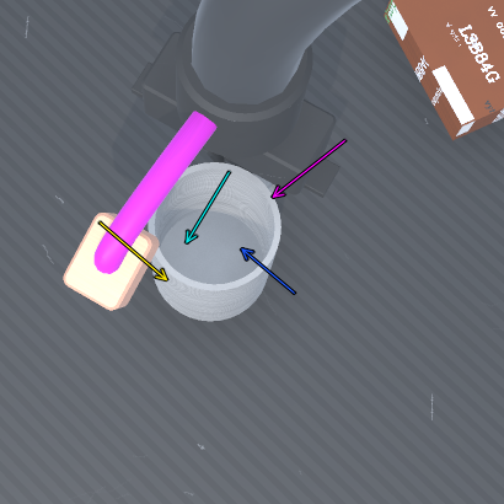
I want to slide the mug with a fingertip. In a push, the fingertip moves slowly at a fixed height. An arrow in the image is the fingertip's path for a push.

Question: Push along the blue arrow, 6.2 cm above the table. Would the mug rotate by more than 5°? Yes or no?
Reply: No
